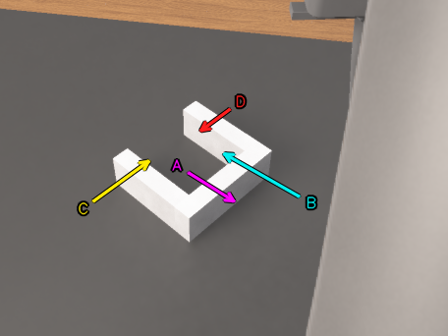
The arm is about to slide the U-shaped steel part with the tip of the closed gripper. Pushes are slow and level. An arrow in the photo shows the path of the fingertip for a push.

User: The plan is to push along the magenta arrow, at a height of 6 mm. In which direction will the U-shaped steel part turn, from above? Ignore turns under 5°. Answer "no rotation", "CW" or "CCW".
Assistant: no rotation
